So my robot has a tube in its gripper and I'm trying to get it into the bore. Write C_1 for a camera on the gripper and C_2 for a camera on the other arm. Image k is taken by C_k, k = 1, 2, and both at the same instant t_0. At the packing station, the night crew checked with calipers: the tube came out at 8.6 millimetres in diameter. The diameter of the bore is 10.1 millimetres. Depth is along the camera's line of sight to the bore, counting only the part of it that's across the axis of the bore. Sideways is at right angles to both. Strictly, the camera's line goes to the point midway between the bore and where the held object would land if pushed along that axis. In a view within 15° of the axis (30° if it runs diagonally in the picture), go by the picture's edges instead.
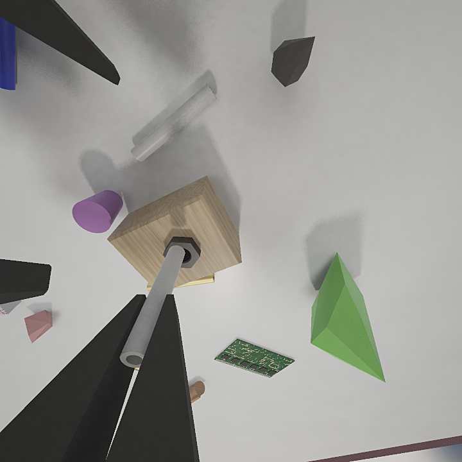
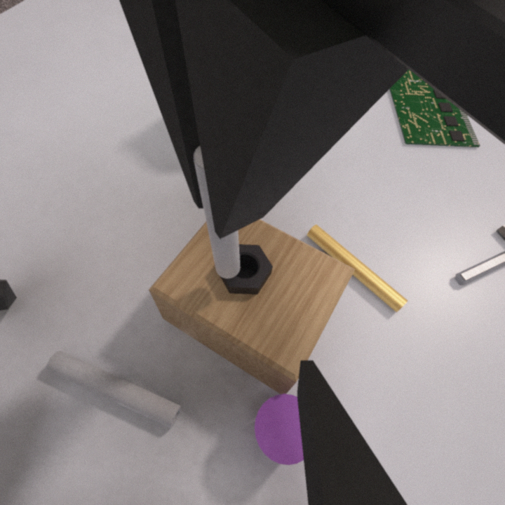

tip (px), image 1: [176, 252]
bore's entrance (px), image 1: [181, 255]
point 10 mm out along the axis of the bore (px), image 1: [178, 267]
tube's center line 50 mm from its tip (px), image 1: [142, 339]
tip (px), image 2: [227, 267]
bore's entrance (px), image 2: [244, 265]
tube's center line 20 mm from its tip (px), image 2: [224, 239]
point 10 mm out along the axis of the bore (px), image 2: [245, 251]
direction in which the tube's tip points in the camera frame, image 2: [-0.01, 0.45, 0.89]
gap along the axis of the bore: 6.6 mm
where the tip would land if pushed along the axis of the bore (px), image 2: [228, 275]
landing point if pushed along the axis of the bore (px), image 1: [179, 245]
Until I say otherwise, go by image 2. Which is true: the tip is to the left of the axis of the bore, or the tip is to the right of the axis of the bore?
left
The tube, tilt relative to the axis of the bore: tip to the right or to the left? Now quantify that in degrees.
right, 2°
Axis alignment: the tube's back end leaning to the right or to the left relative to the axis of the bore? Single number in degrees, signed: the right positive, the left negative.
-2
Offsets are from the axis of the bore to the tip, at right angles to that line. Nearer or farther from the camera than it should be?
nearer
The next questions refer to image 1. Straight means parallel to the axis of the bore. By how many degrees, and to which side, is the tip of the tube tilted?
2° to the right
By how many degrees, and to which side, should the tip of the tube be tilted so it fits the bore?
2° to the left
